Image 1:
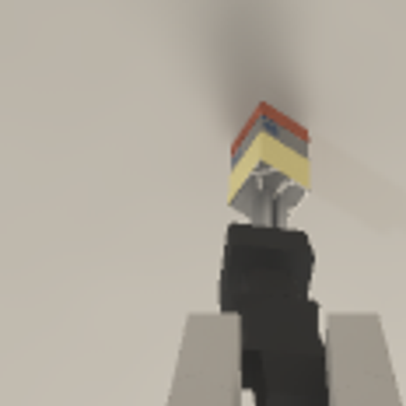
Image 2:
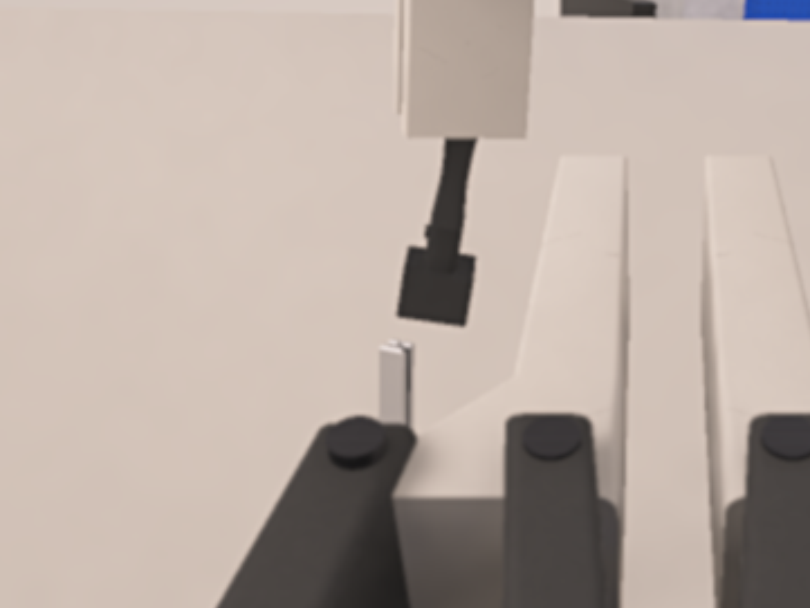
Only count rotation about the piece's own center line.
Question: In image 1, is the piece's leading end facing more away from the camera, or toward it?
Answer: Away
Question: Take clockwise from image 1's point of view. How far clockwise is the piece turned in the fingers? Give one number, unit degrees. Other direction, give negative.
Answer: 9.2
